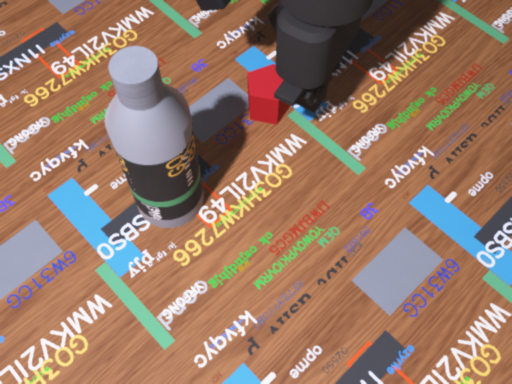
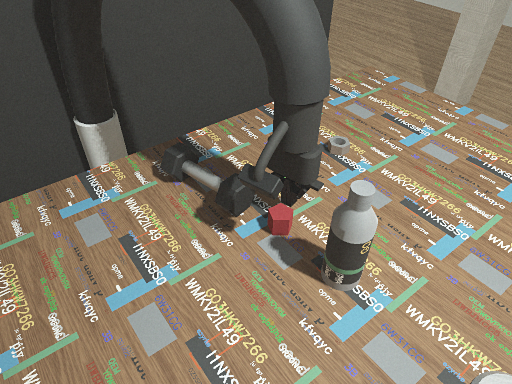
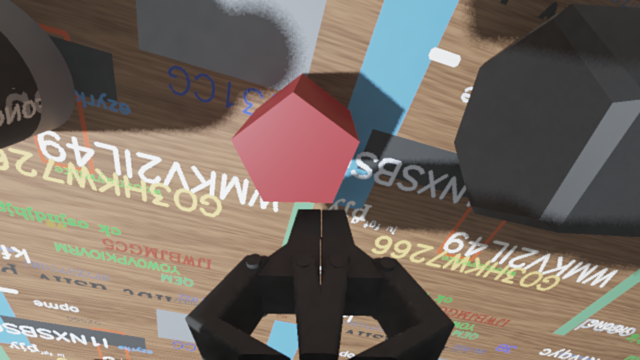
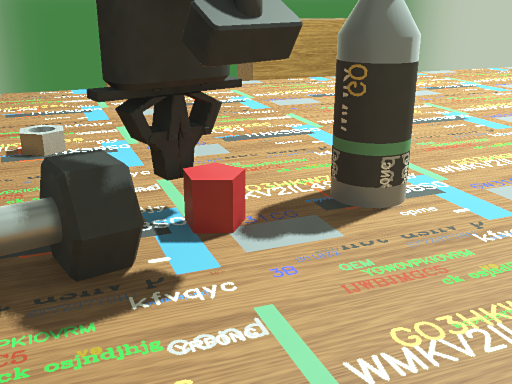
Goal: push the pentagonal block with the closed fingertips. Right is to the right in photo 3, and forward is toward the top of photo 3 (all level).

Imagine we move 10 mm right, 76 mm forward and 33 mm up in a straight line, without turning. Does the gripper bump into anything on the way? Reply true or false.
true
